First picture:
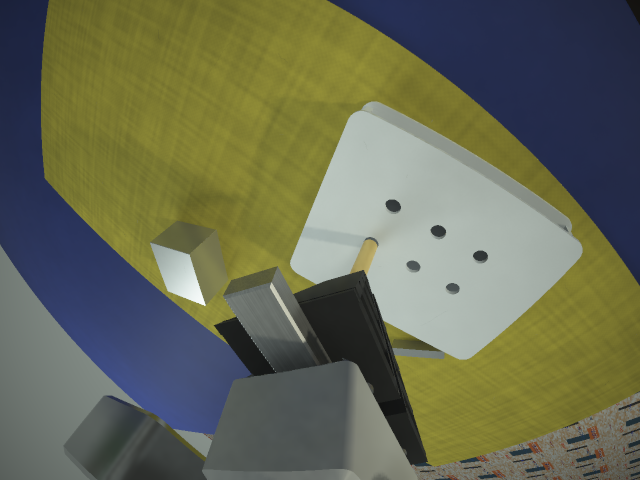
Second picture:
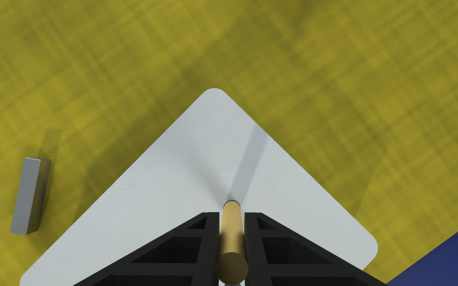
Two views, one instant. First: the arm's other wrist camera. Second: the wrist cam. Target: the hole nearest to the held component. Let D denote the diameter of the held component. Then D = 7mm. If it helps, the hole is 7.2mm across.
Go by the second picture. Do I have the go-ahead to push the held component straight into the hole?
Yes. It's lined up and straight, so slide it straight in.
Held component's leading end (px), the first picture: (370, 245)
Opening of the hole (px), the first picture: (371, 243)
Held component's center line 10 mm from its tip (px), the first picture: (365, 258)
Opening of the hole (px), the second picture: (232, 208)
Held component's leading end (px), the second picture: (232, 209)
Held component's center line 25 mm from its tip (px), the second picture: (231, 228)
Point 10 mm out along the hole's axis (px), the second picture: (231, 213)
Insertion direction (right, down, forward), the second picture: [0.01, 0.04, 1.00]
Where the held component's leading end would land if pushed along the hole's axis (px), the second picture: (232, 208)
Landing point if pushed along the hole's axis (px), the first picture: (371, 243)
